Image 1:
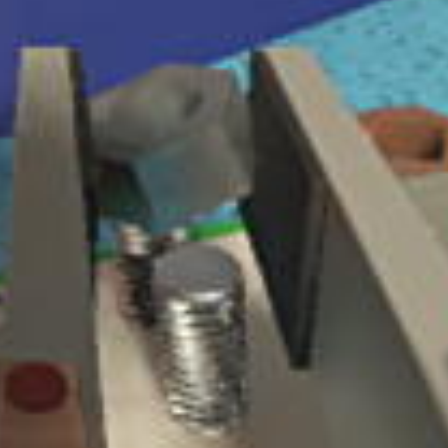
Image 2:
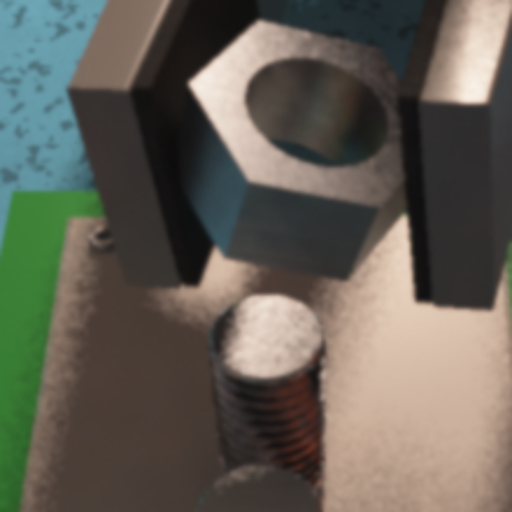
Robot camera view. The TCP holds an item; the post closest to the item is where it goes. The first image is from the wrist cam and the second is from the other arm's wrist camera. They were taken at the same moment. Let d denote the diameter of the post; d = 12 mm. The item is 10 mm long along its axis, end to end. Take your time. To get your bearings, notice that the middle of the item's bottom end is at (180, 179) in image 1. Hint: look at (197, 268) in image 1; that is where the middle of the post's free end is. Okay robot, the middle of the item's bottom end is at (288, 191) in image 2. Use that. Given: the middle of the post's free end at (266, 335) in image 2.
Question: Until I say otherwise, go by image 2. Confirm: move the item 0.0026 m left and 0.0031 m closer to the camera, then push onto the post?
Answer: No. Swing the item's back end 15° left and 5° farther from the camera, pivoting on its bottom. Then make that move, and push it straight on.
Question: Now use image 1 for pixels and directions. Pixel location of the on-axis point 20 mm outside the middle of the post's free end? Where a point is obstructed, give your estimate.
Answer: (188, 133)
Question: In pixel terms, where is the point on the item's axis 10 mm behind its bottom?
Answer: (152, 111)
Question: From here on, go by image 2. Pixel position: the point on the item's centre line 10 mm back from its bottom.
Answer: (316, 112)
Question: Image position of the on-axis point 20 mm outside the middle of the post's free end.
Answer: (259, 181)
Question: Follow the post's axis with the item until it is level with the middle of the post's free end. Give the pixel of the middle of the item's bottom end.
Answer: (291, 311)
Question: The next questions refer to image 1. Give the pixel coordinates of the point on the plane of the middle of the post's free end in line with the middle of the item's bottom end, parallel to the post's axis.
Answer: (188, 287)
